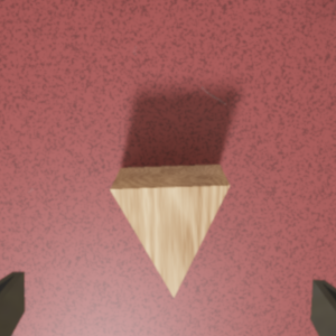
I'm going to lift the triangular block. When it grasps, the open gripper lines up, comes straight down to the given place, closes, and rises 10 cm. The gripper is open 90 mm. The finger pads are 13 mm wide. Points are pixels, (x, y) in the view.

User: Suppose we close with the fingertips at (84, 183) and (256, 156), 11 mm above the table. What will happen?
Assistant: It's held firmly, and lifts cleanly.
